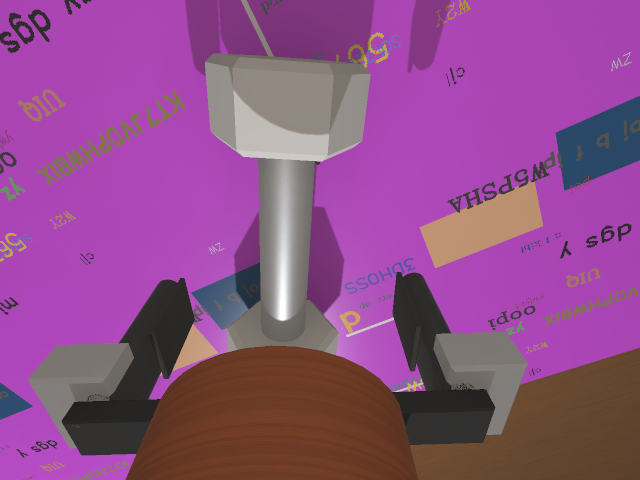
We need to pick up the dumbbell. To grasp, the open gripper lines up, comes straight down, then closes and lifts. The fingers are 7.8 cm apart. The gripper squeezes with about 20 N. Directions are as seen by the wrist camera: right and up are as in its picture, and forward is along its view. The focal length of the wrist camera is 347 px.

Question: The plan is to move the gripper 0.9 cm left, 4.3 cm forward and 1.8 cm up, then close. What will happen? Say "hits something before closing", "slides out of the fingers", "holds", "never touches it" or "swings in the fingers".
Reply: holds
